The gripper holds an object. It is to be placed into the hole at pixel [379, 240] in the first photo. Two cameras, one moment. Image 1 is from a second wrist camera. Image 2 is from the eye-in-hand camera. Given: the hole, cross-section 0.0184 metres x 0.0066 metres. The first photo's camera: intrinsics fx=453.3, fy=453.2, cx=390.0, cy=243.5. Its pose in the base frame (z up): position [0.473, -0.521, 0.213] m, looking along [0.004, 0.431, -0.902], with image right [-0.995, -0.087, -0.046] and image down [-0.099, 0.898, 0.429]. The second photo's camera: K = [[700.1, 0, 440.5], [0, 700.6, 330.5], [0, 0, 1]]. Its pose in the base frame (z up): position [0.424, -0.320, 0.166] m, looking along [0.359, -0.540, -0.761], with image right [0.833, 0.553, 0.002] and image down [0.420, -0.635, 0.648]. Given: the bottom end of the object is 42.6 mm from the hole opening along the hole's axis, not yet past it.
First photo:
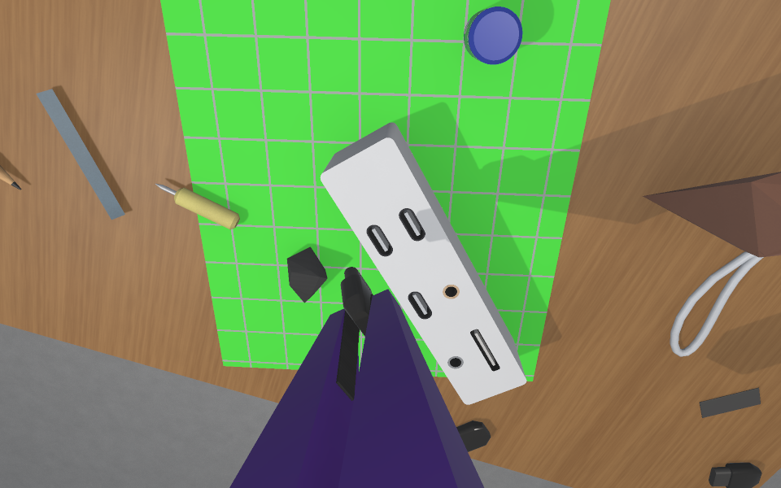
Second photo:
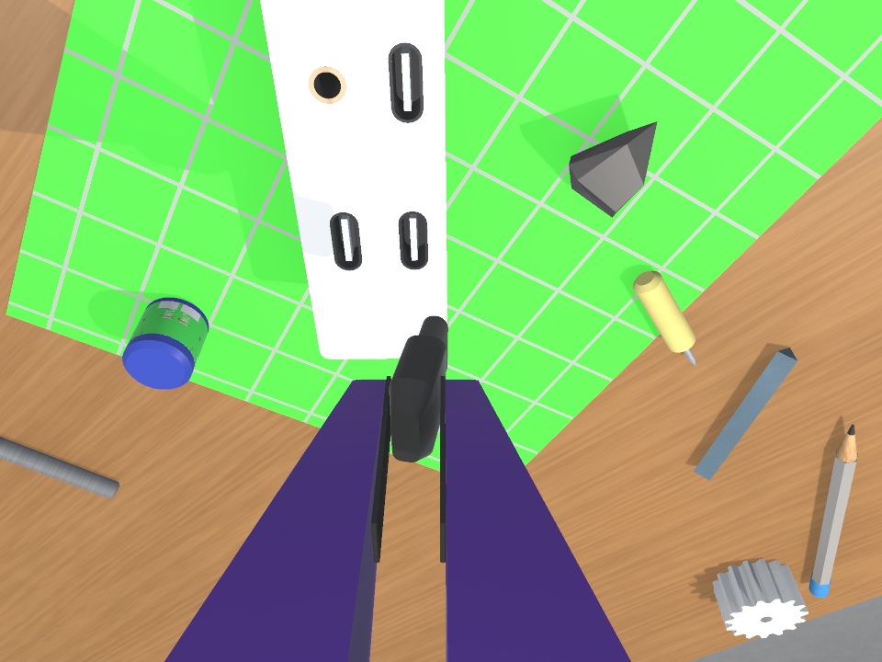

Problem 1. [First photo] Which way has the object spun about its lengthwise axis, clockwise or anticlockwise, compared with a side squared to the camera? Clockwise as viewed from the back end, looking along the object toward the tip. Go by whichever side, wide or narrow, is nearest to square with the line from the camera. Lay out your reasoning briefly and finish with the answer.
Across its tip, its midline runs from (352, 285) to (363, 279)
Square to the camera, that would run from (351, 283) to (364, 280)
So it's rolled about 21° anticlockwise
Final answer: anticlockwise

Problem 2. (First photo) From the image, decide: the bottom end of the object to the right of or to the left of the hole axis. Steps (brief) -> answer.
Tip at (357, 282), hole at (379, 240)
Gap along the axis ≈ 42.6 mm
Pushed straight in, it lands at (366, 242)
Its miss has a component of 12.5 px to the left
Scale that way ≈ 1.87 px/mm
Offset = 12.5 / 1.87 = 6.7 mm
Final answer: left

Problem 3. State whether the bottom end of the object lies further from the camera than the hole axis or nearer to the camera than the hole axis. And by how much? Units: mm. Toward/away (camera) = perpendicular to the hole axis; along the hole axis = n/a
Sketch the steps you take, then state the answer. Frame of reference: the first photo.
The first photo: tip at (357, 282), hole at (379, 240)
The second photo: tip at (435, 345), hole at (413, 241)
Let g be the gap along the axis, d the offset away from the first photo's camera, and s the offset to the right in the first photo
s ≈ -6.7 mm
In the first photo it looks 20.0 mm out along the axis: 0.43 g + 0.9 d + 0.03 s = 20.0
In the second photo it looks 25.1 mm out along the axis: 0.55 g - 0.68 d - 0.48 s = 25.1
Solving: g = 42.5 mm, d = 2.2 mm
Final answer: further, 2.2 mm

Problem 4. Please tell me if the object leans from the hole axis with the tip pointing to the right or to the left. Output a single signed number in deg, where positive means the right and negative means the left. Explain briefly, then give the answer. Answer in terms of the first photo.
Tip at (357, 282)
30 mm back along its center line: (365, 320)
If it were straight, that would be at (349, 321)
The difference has a component of 15.7 px to the right
At about 2.56 px/mm, that's 15.7 / 2.56 = 6.1 mm
Its back end leans asin(6.1 / 30) = 12° that way, so its tip points to the left
Final answer: -12

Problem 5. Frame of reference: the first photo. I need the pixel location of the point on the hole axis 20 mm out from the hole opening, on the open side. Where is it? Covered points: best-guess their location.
(377, 257)

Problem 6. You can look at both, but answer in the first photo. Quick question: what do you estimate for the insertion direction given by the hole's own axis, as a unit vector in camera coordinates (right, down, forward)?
[0.05, -0.43, 0.90]

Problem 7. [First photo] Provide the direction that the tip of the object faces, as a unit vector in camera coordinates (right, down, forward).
[-0.16, -0.42, 0.89]

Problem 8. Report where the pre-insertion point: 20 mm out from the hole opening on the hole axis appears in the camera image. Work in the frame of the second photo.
(411, 282)

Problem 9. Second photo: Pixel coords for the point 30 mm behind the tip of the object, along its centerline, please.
(408, 427)

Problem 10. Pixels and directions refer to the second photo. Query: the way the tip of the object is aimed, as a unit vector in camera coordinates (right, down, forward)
[0.18, -0.56, 0.81]

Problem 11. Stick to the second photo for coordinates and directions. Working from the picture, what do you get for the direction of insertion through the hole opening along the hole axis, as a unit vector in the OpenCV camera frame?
[0.00, -0.65, 0.76]

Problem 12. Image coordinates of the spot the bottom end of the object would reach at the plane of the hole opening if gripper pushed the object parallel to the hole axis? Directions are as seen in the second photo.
(436, 248)
